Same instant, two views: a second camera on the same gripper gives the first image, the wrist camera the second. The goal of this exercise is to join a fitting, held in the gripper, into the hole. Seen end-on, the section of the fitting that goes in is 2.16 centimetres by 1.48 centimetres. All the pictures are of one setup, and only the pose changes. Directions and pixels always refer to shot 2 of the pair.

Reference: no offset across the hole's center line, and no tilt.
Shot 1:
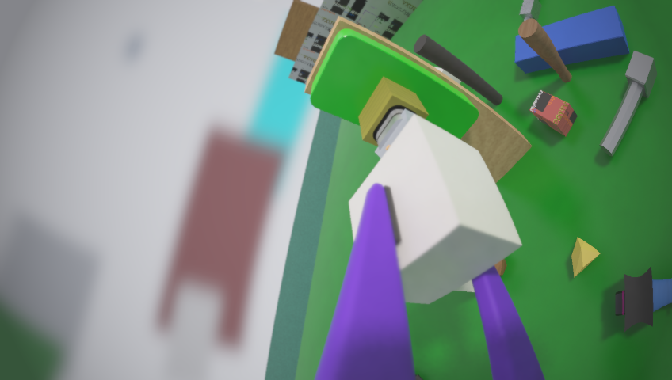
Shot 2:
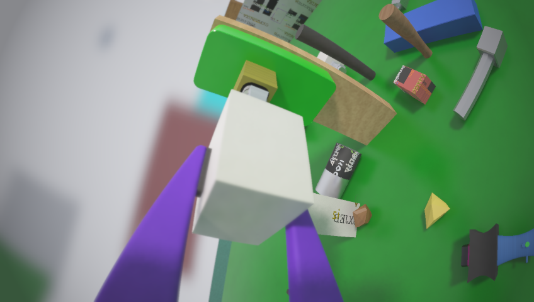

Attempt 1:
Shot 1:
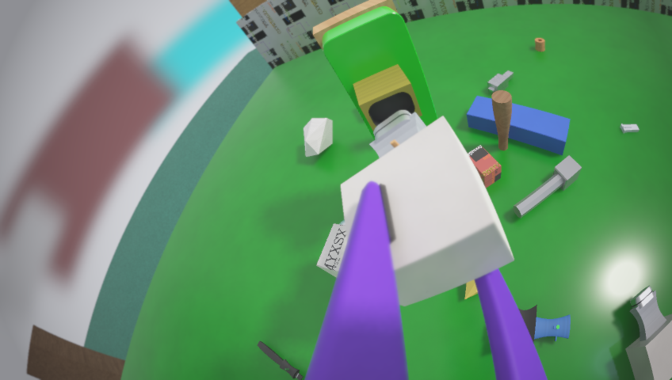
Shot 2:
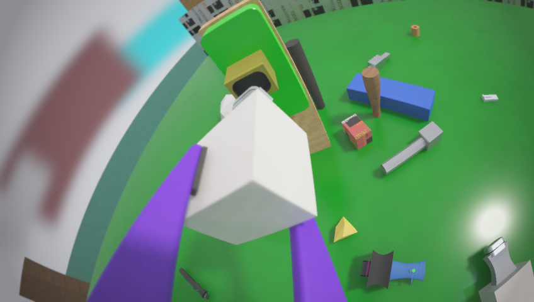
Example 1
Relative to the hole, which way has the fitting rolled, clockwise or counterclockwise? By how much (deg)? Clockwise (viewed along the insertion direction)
counterclockwise, 15.3 deg
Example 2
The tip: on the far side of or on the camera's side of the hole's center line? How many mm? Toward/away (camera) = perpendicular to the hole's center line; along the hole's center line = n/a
far side, 3 mm
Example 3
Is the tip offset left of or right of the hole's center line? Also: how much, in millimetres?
left, 1 mm
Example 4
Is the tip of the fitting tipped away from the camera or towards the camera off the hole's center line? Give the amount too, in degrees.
away, 4.3 deg

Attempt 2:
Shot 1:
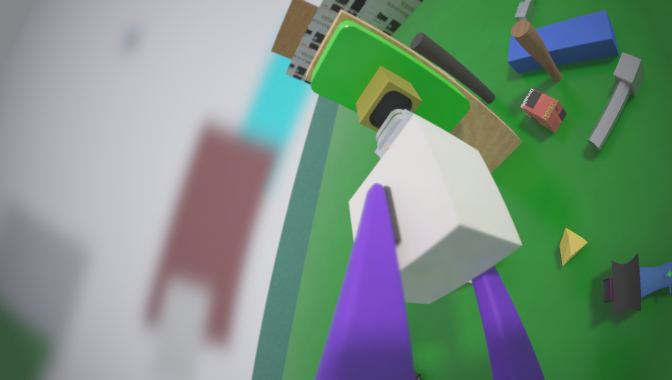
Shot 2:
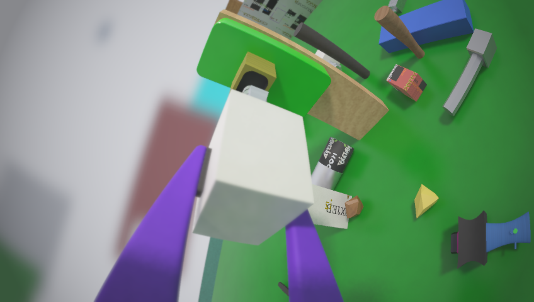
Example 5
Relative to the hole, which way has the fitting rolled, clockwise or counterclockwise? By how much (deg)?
counterclockwise, 2.6 deg
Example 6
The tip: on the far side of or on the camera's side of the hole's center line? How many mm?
far side, 2 mm
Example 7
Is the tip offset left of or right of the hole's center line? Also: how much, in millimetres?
right, 1 mm
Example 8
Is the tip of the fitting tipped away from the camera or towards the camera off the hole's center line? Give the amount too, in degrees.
0.0 deg

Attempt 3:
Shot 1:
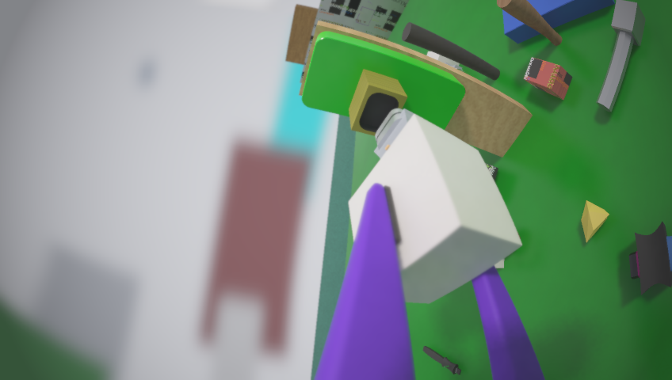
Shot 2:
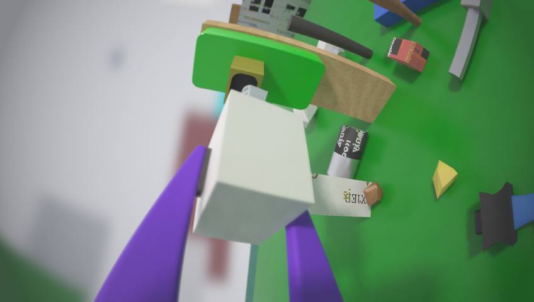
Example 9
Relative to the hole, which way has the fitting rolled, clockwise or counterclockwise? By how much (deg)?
clockwise, 9.4 deg
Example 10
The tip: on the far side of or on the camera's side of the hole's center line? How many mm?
camera's side, 1 mm
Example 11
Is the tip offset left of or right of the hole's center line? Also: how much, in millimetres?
right, 6 mm
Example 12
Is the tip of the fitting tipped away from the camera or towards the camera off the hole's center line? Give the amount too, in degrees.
towards, 0.3 deg

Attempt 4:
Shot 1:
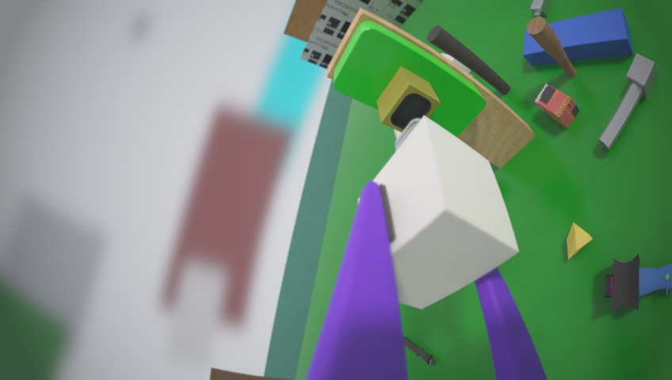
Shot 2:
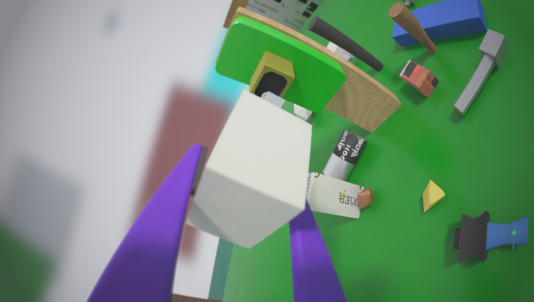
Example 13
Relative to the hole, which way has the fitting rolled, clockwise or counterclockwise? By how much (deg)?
0.0 deg
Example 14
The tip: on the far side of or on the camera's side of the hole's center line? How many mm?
far side, 3 mm
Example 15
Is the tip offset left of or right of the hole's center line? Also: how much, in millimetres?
left, 1 mm
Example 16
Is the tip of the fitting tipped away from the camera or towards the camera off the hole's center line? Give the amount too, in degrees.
away, 8.6 deg

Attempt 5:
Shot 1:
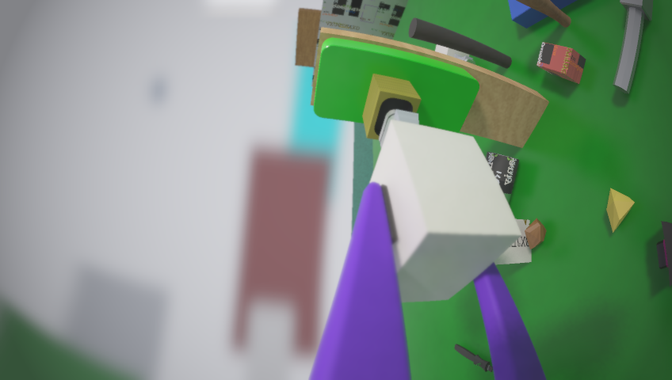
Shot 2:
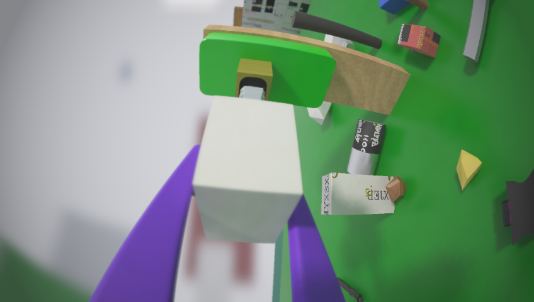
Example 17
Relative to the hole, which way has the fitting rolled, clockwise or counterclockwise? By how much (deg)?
0.0 deg
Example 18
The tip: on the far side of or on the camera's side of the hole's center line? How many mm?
far side, 1 mm
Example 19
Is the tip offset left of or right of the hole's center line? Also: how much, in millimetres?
0 mm
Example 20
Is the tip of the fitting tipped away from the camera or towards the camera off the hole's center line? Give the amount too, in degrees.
0.0 deg
